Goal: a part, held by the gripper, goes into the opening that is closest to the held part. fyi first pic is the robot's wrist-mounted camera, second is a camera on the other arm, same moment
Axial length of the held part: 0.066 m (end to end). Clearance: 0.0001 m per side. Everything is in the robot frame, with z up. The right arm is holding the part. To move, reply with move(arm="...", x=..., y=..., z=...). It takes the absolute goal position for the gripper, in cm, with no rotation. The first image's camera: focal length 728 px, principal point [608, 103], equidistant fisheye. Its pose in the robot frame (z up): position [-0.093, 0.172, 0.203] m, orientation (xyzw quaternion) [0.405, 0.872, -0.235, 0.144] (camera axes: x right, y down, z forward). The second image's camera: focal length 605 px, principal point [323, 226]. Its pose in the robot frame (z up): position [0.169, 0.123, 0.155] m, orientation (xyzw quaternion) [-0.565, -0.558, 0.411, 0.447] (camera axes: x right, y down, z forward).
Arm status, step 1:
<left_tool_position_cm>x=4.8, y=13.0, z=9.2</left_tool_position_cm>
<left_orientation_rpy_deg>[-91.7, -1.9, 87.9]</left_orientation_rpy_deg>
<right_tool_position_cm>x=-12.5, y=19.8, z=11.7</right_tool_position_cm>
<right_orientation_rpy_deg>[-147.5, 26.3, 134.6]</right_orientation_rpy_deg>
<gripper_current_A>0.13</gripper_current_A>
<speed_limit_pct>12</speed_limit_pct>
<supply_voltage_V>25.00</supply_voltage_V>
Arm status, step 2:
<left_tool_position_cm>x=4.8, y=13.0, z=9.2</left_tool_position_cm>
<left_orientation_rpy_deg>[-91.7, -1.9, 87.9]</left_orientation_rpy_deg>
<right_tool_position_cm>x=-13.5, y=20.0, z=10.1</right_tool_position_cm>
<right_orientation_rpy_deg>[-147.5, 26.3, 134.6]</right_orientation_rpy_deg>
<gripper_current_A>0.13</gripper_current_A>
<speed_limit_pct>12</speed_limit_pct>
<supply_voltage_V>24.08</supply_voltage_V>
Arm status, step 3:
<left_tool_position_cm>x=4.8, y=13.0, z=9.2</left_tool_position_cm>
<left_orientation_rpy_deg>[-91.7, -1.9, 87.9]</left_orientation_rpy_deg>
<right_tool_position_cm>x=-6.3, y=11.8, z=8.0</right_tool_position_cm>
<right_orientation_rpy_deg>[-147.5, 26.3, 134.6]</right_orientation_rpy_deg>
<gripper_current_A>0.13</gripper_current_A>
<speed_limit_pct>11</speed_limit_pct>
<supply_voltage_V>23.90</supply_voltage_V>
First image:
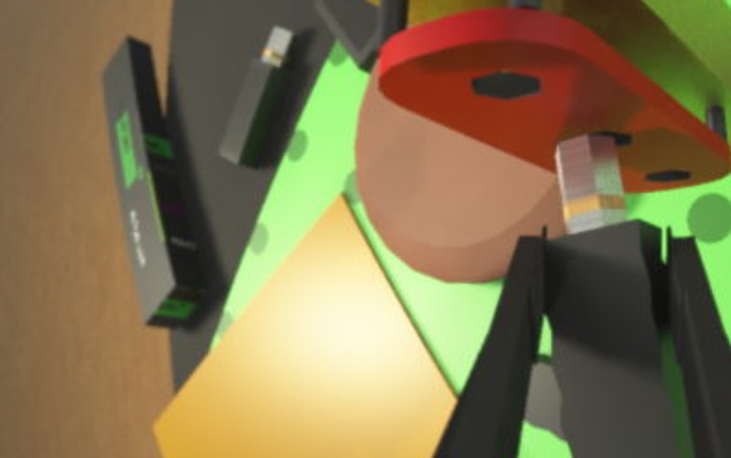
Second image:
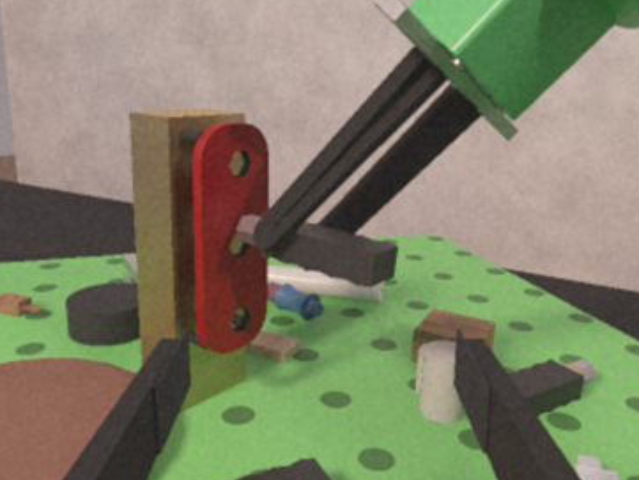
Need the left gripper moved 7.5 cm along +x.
move(arm="left", x=12.3, y=13.0, z=9.2)
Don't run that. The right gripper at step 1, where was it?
x=-12.5, y=19.8, z=11.7
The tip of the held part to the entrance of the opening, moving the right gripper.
move(arm="right", x=-6.5, y=11.6, z=7.2)
